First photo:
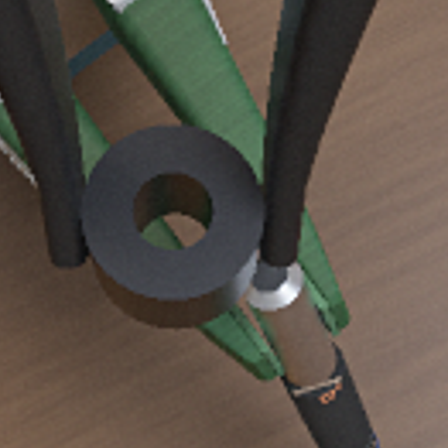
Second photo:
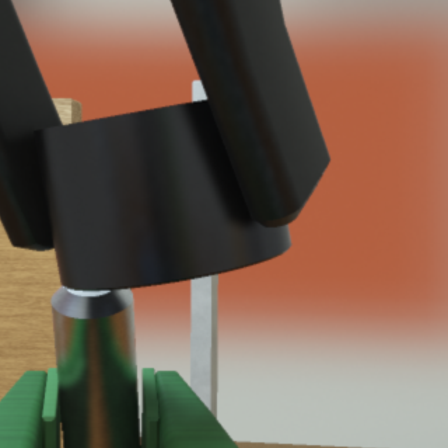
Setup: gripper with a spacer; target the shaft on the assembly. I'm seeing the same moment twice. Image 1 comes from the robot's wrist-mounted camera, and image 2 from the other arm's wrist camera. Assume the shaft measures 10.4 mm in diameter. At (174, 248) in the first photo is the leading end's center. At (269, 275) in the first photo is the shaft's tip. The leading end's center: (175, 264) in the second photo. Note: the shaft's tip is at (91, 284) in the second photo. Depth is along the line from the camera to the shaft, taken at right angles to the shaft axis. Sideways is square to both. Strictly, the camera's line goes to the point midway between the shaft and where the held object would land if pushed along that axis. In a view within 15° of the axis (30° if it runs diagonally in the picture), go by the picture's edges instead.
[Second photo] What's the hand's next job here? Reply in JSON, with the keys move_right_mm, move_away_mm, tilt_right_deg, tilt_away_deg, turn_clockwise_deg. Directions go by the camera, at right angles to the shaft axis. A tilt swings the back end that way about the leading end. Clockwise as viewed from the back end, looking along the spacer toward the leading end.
{"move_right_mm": -10.3, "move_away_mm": 9.9, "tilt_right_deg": 7, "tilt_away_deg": -20, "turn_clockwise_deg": 0}
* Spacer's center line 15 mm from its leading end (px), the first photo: (173, 217)
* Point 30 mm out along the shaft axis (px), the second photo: (75, 54)
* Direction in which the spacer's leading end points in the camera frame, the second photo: [0.18, 0.98, 0.02]
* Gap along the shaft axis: 7 mm
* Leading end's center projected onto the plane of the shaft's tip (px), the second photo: (177, 319)
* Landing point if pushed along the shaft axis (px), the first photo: (187, 270)

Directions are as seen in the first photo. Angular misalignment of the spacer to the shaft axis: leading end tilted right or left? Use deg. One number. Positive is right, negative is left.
-9

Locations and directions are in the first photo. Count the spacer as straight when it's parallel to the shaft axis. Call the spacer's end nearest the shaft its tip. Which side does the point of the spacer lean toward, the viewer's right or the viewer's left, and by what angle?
The viewer's left, 9°
